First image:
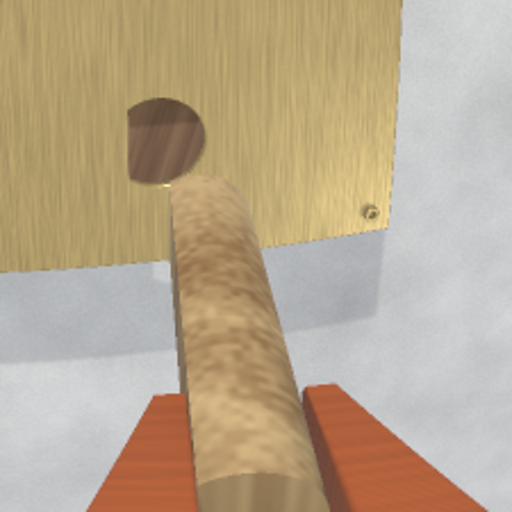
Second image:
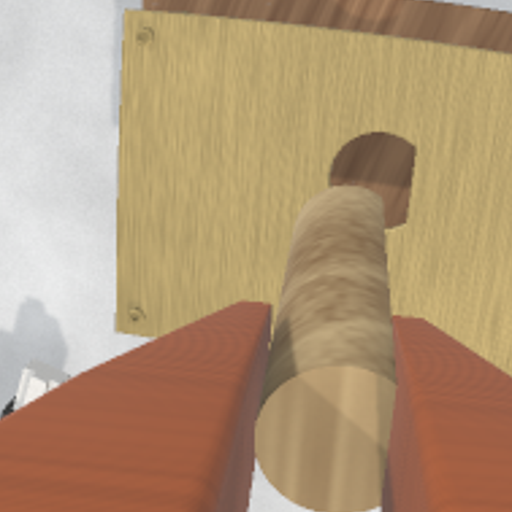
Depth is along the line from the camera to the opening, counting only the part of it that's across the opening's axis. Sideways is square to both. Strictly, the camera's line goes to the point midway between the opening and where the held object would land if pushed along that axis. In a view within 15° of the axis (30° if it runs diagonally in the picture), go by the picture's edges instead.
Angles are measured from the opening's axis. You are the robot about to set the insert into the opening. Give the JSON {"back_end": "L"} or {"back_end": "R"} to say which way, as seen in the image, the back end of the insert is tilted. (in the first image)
{"back_end": "L"}
